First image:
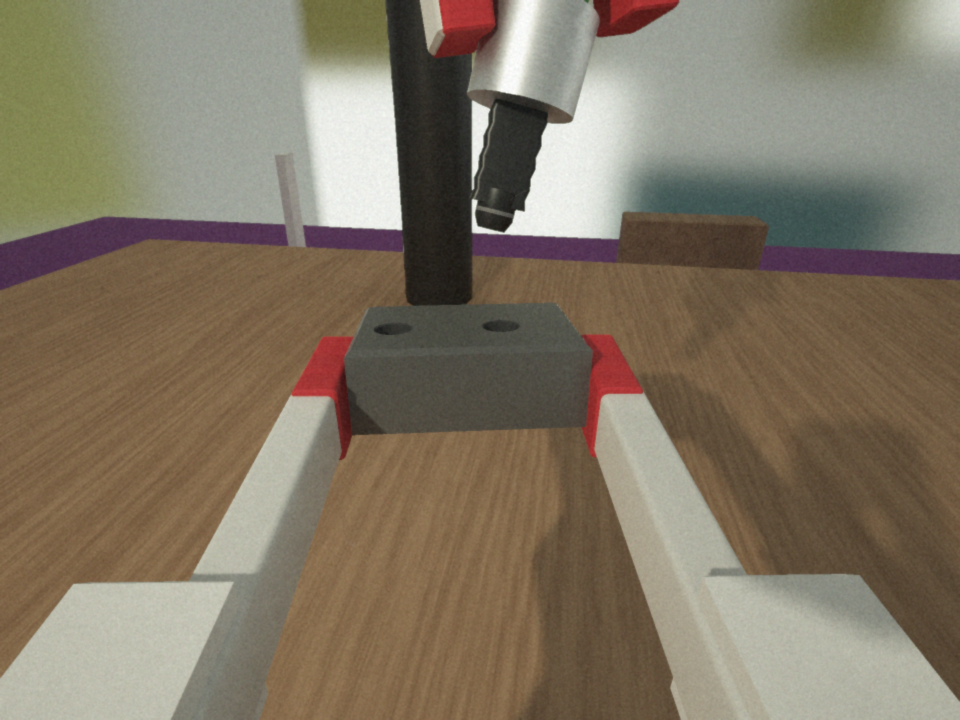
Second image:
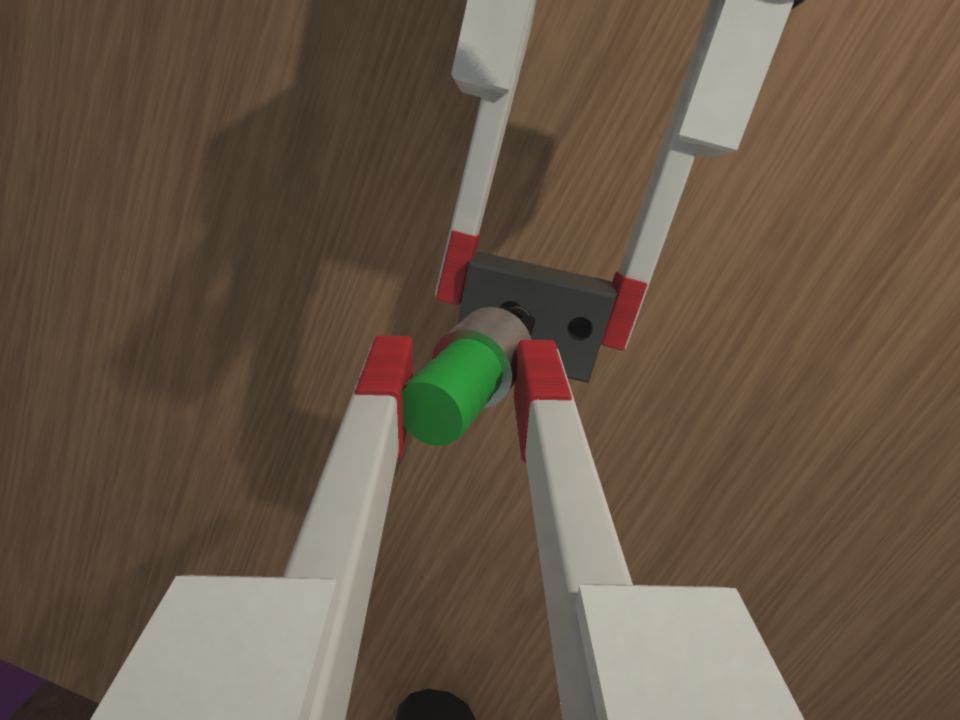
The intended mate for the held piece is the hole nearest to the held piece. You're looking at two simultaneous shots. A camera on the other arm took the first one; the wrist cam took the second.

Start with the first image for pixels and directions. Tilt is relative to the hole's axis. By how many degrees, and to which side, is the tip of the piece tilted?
13.6° to the left

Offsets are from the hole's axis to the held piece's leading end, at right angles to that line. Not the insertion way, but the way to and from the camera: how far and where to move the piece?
8 mm farther from the camera

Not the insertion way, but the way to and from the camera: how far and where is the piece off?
8 mm too close to the camera

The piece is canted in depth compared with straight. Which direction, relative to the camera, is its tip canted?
Toward the camera

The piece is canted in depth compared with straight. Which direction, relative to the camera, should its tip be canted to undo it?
Away from the camera
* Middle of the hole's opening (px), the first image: (500, 325)
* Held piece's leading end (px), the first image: (490, 229)
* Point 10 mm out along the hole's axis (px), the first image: (501, 285)
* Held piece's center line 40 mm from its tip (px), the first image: (540, 24)
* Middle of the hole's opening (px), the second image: (510, 313)
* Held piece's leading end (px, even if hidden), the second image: (521, 315)
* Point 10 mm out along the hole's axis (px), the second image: (508, 321)
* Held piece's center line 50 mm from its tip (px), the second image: (459, 382)
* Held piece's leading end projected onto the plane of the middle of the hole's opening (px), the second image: (523, 295)
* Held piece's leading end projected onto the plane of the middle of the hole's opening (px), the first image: (490, 336)

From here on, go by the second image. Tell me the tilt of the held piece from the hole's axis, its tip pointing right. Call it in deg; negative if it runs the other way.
14.6
